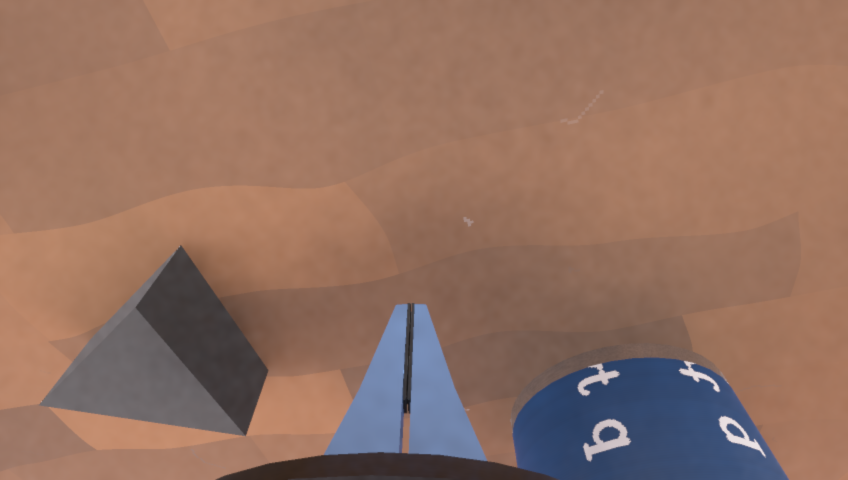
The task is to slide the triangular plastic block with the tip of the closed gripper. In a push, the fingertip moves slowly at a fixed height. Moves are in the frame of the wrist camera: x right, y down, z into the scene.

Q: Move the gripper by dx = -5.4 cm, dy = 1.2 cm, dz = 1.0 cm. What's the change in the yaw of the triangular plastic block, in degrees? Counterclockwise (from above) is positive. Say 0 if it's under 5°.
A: 0
